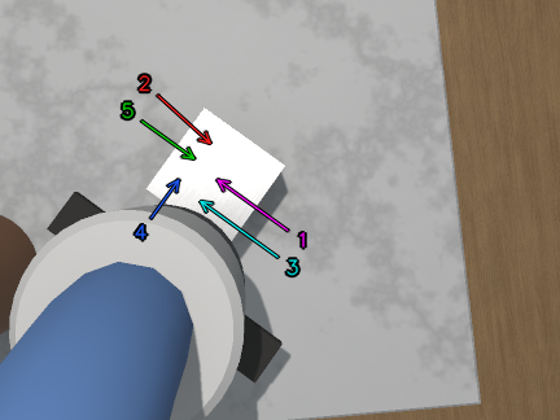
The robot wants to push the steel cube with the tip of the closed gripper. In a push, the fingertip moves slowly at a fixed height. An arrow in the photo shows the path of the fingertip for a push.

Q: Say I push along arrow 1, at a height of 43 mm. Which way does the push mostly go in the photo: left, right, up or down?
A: left

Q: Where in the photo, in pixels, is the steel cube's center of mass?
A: [218, 178]

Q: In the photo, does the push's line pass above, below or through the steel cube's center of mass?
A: Through it

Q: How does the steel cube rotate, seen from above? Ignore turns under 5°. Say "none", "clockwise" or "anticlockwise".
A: none
